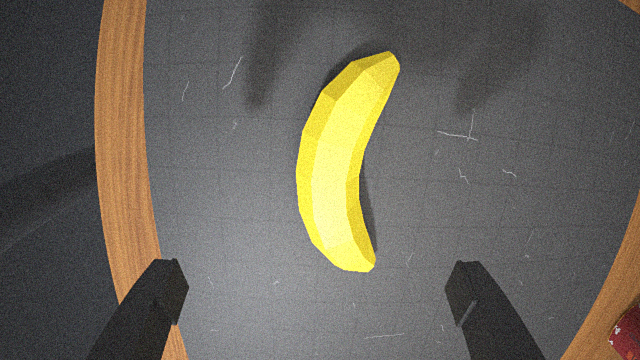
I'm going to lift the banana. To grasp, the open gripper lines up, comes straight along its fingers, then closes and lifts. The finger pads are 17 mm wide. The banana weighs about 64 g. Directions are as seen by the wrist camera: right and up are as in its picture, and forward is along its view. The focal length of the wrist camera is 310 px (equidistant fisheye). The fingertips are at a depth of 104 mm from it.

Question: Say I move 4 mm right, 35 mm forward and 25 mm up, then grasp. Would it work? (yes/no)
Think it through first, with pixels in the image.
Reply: Open fingertips: (219, 199) and (430, 200)
Their height above the table: 36 mm
Way in: clear.
Between the pads: nothing. They close 6 mm short of it.
Answer: no

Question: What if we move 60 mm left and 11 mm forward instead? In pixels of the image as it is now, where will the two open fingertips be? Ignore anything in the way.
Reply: (85, 252) and (287, 271)
